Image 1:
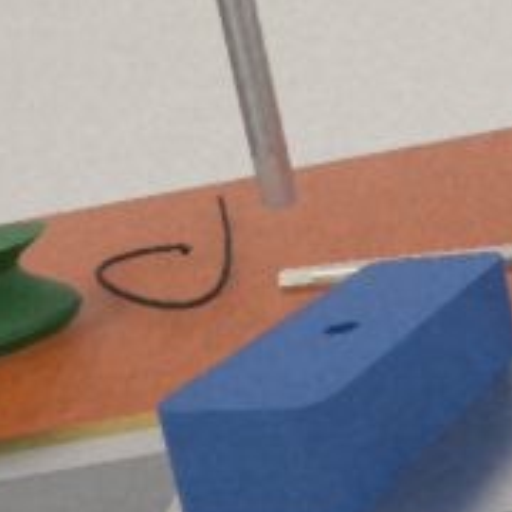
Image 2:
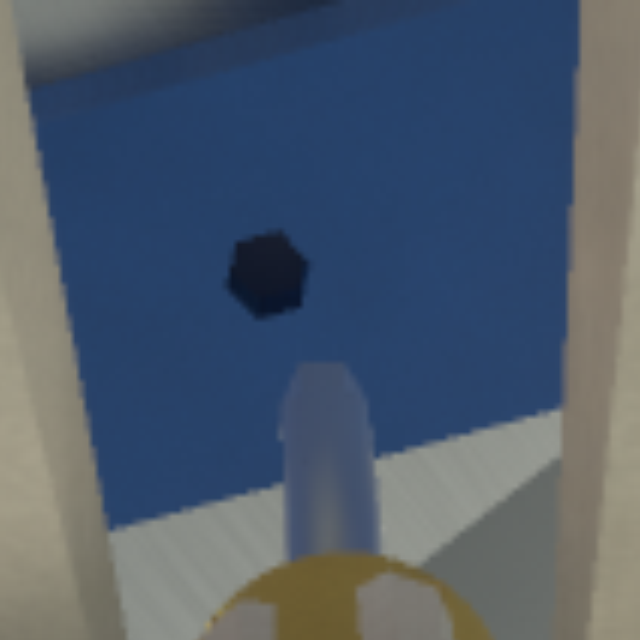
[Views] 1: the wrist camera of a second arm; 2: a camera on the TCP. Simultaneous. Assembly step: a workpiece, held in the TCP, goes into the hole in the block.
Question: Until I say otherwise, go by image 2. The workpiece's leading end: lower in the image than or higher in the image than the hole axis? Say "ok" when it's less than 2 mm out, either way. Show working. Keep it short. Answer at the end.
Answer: Tip at (323, 399), hole at (268, 275)
Gap along the axis ≈ 26.4 mm
Pushed straight in, it lands at (318, 326)
Its miss has a component of 51.9 px toward the bottom of the picture
Scale that way ≈ 11.68 px/mm
Offset = 51.9 / 11.68 = 4.4 mm
Final answer: Lower
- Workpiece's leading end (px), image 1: (280, 203)
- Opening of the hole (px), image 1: (341, 328)
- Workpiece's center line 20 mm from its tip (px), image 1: (257, 99)
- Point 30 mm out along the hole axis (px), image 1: (309, 178)
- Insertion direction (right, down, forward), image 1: [0.17, 0.96, 0.22]
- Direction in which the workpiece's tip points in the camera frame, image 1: [0.17, 0.96, 0.22]
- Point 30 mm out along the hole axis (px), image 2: (269, 354)
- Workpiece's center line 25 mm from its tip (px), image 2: (329, 481)
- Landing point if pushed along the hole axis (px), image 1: (309, 335)
